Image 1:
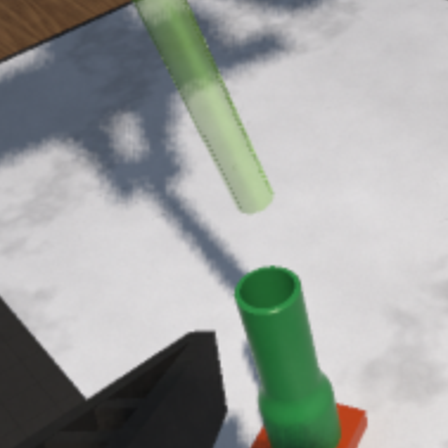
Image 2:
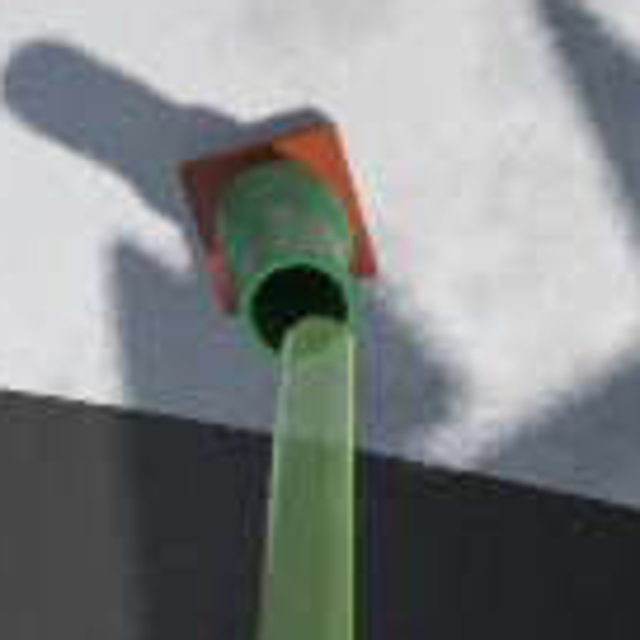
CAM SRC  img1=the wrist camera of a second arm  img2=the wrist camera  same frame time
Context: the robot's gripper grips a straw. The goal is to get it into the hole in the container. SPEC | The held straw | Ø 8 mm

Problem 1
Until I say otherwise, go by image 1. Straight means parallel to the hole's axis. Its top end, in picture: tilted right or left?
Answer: left
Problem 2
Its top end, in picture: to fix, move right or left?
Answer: right
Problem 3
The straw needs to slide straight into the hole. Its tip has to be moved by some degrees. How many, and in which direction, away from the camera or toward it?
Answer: 1.7 degrees, toward the camera.
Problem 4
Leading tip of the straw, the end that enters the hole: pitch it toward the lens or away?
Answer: Toward the lens
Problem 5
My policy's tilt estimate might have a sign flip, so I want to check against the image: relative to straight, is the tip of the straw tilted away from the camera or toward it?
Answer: The tip is tilted away from the camera.
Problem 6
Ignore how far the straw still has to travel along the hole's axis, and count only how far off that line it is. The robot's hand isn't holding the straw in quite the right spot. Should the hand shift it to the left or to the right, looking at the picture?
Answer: It should shift it to the left.
